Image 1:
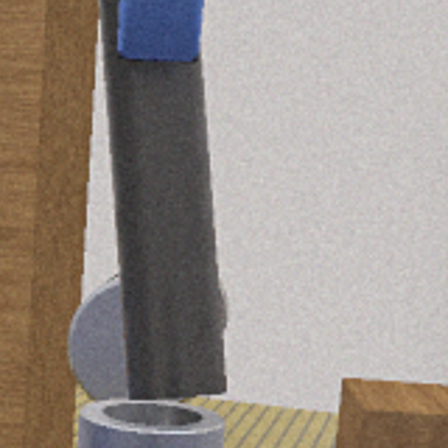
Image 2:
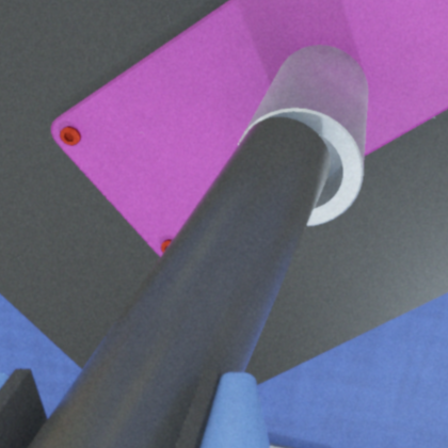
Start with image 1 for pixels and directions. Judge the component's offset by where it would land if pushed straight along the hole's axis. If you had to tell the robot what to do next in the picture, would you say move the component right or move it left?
I'd say move it left.

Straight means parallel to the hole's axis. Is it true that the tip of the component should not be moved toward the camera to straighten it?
Yes

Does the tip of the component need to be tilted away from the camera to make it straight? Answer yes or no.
yes

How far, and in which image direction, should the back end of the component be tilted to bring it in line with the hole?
8° to the right

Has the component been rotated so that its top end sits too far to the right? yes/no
no

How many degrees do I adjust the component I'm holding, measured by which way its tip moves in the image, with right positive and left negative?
-8°

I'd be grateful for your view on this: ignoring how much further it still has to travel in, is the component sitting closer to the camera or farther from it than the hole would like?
farther

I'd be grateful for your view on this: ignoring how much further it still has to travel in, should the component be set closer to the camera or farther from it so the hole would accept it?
closer
